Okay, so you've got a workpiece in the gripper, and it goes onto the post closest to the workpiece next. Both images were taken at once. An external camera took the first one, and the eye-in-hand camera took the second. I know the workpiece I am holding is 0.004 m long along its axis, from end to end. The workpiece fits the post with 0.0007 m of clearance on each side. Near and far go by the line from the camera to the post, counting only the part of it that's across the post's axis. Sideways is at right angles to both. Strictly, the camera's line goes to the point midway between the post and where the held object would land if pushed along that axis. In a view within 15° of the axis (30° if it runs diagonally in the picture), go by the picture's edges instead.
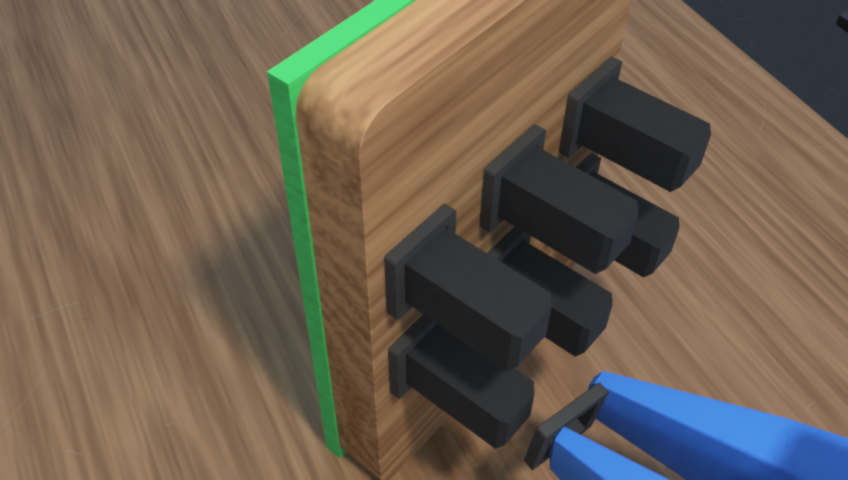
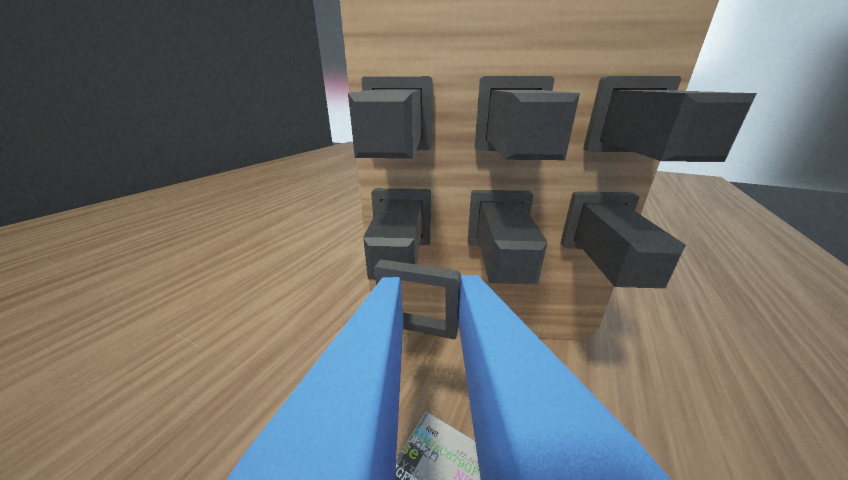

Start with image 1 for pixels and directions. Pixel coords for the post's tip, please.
(519, 419)
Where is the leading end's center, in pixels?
(560, 421)
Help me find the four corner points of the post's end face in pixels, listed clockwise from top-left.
(534, 393), (530, 415), (505, 445), (508, 423)
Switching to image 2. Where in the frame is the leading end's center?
(420, 295)
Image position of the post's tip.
(389, 263)
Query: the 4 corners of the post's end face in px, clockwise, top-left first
(368, 245), (407, 246), (408, 279), (371, 278)
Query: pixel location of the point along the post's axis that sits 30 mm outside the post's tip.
(370, 328)
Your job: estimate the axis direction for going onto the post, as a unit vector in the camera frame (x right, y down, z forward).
[0.05, -0.47, 0.88]
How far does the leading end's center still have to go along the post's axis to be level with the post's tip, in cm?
0.8 cm
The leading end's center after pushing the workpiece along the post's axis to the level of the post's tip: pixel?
(421, 280)
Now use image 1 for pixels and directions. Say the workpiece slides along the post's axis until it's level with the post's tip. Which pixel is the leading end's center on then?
(538, 406)
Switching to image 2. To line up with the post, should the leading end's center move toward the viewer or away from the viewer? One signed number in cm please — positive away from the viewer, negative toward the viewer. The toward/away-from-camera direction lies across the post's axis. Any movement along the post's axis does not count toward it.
-0.5
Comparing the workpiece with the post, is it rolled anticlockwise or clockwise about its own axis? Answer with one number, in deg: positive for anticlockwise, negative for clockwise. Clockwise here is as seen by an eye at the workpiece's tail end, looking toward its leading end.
1
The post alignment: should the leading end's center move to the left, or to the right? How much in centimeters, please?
1.2 cm left
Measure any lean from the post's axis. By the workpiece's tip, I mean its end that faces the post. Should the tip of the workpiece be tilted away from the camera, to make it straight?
Yes
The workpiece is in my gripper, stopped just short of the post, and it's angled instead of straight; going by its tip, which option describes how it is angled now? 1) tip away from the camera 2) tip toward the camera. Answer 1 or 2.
2
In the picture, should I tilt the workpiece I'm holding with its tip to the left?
Yes
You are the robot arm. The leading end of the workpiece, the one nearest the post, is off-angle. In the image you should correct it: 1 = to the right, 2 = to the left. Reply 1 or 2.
2
